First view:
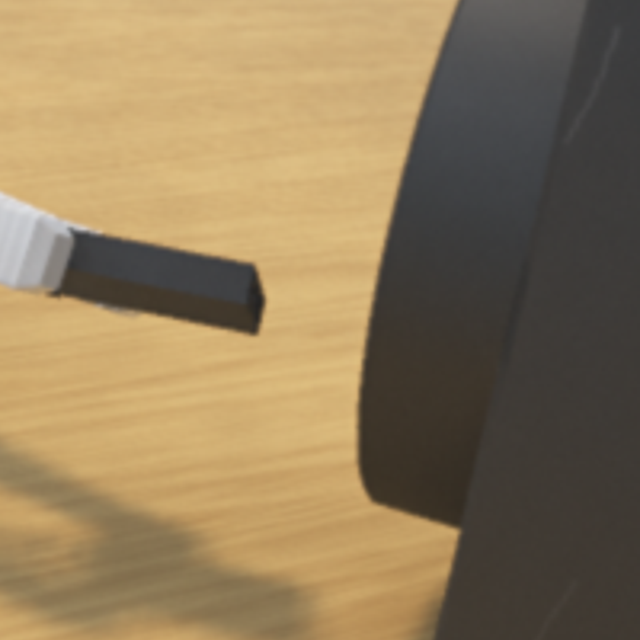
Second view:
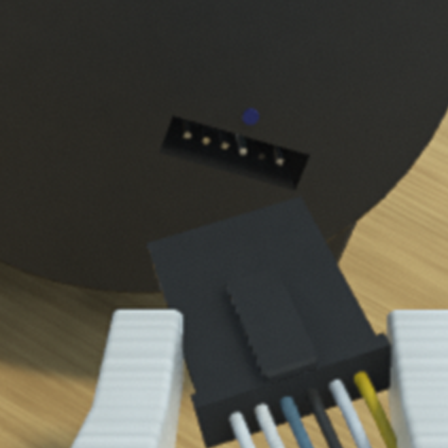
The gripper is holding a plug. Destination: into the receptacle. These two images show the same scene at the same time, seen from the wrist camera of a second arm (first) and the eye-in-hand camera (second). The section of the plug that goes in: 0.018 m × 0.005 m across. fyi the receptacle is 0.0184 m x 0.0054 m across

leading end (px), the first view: [257, 301]
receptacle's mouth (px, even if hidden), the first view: [408, 337]
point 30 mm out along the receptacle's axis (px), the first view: [171, 273]
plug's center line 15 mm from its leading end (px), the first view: [139, 277]
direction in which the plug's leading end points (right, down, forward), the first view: [0.95, 0.21, -0.25]
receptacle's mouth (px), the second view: [235, 153]
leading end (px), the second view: [228, 236]
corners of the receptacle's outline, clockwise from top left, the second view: [172, 115], [310, 155], [295, 190], [158, 152]
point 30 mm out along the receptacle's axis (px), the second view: [263, 280]
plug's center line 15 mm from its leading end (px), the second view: [262, 314]
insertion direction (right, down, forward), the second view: [-0.13, -0.46, 0.88]
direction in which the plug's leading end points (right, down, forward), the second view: [-0.27, -0.50, 0.82]
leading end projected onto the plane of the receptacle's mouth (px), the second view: [213, 159]
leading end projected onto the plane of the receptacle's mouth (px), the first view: [411, 343]

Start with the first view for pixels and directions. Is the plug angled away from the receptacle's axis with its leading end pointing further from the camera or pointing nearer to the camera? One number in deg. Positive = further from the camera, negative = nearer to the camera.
+8

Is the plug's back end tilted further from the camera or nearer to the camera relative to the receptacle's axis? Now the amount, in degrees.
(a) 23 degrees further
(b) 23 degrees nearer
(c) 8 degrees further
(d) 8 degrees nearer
d

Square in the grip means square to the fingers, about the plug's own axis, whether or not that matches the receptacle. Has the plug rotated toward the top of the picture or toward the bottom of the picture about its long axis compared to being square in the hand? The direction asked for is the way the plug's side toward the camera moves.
up

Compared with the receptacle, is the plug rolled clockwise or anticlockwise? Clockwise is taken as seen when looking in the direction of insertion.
anticlockwise

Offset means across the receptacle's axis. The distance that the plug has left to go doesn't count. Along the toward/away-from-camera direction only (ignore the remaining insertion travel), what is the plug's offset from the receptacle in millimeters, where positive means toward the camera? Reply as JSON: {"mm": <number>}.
{"mm": -2.7}

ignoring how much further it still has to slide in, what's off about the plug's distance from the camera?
it's too far

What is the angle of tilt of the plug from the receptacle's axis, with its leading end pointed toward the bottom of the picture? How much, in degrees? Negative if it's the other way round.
-4
